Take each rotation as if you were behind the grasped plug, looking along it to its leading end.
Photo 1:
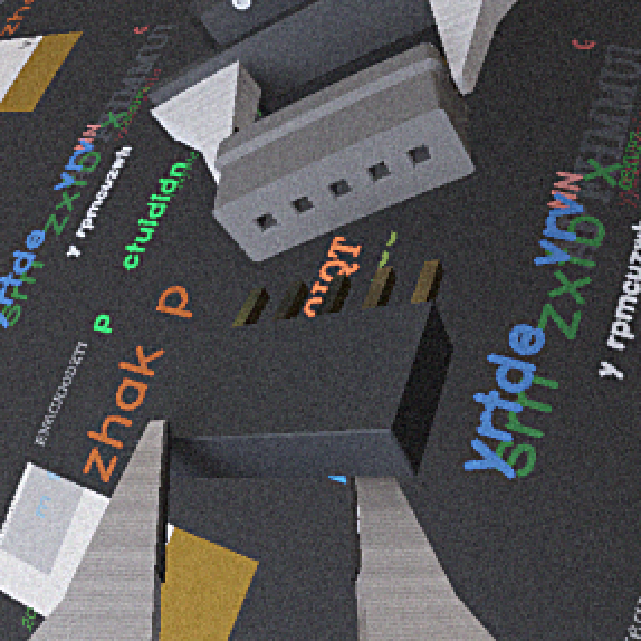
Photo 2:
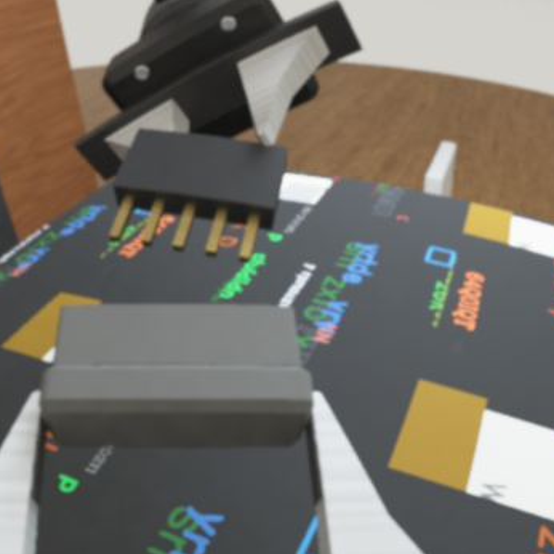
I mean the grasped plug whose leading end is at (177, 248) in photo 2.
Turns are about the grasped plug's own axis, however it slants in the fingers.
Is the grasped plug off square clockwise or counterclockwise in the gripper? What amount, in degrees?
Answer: counterclockwise, 30°
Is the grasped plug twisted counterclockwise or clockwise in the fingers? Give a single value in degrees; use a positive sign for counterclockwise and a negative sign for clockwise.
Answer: 30
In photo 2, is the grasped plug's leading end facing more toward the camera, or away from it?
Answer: toward
